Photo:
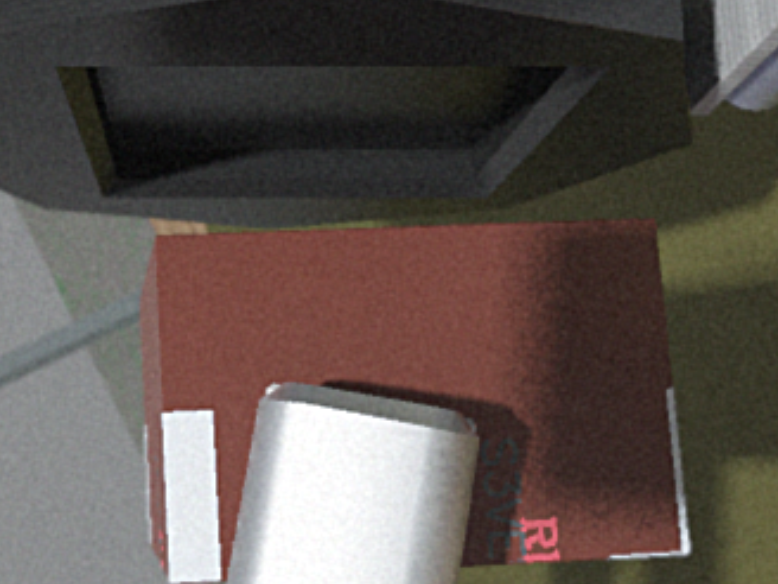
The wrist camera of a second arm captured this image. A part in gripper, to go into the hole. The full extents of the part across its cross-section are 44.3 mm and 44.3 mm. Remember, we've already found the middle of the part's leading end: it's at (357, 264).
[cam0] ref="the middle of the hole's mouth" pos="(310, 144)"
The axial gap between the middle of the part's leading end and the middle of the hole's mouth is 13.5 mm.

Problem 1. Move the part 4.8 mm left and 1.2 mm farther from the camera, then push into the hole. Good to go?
Not yet. Tilt the part's rear end 3° left and 2° closer to the camera, pivoting on its leading end. Roll it 5° counterclockwise, as seen from its rear end. Then make that move, and guide it straight in.
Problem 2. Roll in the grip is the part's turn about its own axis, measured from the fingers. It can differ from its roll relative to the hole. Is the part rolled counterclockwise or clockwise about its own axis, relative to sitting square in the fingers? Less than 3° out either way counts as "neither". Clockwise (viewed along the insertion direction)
Clockwise
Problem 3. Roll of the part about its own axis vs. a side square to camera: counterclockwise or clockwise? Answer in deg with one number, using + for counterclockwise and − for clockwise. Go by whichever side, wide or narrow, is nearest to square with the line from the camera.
-12
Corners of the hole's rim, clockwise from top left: (80, 74), (581, 74), (474, 194), (117, 194)
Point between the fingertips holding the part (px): (370, 417)
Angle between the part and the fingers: 13°
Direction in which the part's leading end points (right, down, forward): [-0.05, -0.99, 0.14]
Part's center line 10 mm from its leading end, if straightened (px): (359, 360)
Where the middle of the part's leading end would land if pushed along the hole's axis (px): (354, 140)
